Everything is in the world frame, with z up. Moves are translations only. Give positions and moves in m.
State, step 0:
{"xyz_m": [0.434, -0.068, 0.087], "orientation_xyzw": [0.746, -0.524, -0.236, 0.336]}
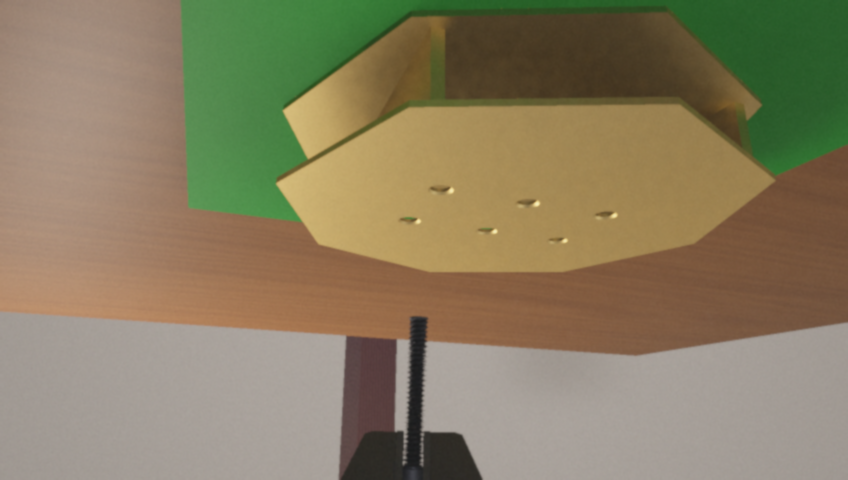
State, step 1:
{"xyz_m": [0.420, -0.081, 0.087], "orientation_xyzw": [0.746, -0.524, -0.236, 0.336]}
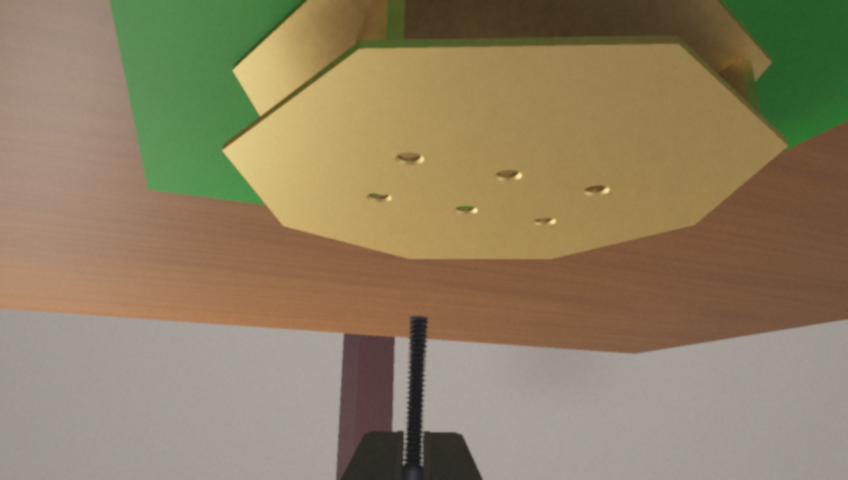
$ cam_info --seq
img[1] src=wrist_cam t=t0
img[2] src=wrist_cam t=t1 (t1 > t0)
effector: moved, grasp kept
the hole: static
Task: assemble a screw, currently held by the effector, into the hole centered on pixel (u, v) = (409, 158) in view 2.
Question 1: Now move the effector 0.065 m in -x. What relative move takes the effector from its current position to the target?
[-0.065, 0.000, 0.000]
